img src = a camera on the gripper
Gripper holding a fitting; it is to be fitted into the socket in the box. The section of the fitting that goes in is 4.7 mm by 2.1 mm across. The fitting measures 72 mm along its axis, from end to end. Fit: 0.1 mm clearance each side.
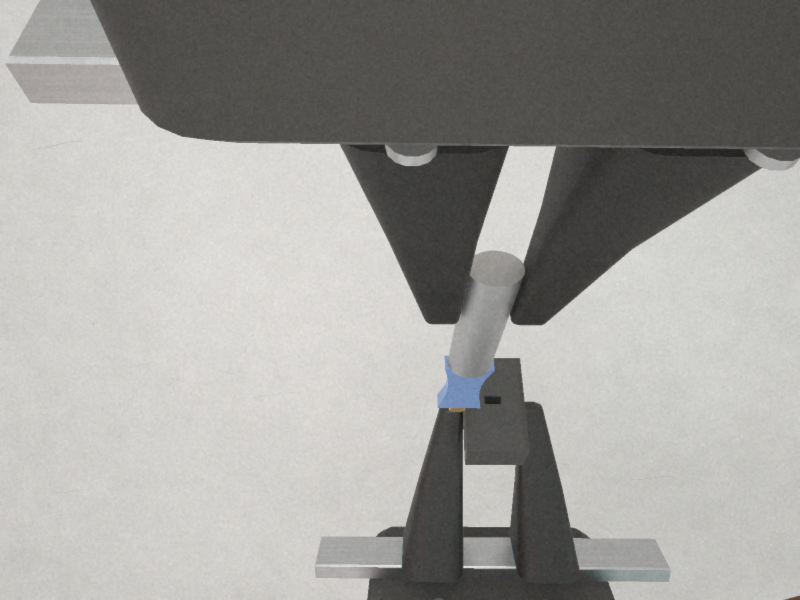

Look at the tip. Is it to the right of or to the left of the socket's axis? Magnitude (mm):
Left, 9.9 mm
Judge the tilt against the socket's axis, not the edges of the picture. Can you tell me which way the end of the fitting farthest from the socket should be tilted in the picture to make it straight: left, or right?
Left
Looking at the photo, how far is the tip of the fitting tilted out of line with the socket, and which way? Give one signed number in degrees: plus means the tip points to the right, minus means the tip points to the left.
-4°
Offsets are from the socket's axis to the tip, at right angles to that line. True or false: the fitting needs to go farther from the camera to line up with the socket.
True
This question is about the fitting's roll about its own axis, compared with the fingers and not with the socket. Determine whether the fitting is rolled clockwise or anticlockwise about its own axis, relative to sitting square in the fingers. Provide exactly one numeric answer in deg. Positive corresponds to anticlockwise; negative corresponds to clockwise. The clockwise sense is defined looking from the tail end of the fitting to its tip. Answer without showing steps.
0
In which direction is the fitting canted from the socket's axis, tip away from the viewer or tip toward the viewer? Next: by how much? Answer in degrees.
Toward, 1°
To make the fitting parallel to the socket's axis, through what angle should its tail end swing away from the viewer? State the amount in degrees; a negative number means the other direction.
-1
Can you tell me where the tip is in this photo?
(456, 409)
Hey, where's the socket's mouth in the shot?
(493, 399)
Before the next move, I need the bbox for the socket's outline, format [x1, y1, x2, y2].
[484, 396, 502, 403]
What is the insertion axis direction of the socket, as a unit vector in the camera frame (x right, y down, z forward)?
[0.06, 0.51, 0.86]
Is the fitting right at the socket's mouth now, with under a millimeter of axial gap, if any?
Yes
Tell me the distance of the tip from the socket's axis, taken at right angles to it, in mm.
11.2 mm
